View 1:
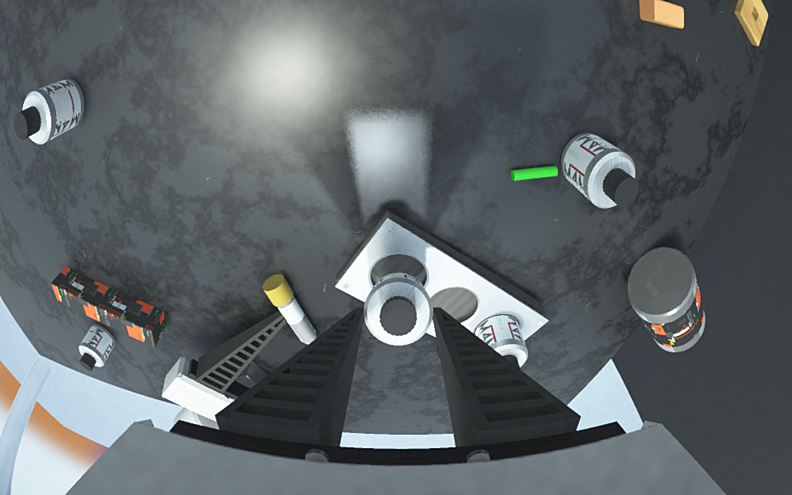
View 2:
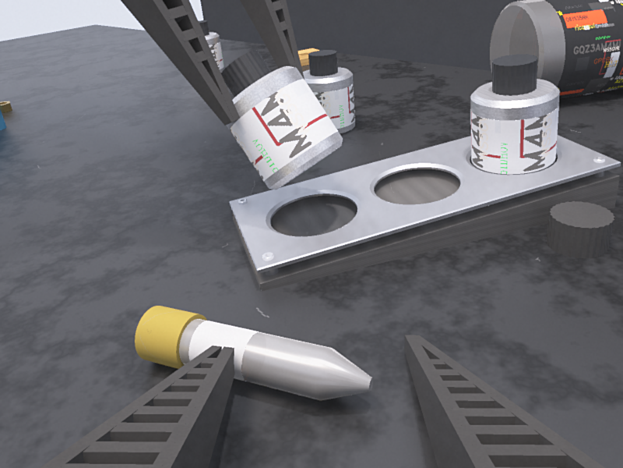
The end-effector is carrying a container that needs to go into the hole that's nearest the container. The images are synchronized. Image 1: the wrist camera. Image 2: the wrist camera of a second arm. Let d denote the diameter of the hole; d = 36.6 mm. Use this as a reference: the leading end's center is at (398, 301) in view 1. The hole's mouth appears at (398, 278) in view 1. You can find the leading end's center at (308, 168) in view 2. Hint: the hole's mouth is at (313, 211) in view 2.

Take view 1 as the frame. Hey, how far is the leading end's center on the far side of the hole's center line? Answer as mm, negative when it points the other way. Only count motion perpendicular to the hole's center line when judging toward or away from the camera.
+1.6
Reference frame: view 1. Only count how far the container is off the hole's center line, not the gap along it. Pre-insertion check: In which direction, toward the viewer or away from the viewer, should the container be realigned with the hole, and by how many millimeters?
Toward the viewer, 1.6 mm
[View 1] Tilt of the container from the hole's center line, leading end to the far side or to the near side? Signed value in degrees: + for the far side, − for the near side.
+33
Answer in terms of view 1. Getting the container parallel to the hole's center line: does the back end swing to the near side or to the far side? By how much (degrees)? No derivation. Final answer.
33° to the far side
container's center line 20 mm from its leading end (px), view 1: (398, 307)
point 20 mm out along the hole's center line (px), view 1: (398, 299)
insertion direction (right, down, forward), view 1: [0.02, -0.55, 0.84]
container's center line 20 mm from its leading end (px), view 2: (279, 124)
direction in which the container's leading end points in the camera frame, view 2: [0.56, 0.83, 0.09]
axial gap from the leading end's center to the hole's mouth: 19.9 mm
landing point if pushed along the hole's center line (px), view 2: (316, 212)
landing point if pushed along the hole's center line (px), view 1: (398, 280)
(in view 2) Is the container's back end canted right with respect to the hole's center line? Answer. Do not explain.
no
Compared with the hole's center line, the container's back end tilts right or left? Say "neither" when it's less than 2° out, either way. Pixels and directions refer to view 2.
left
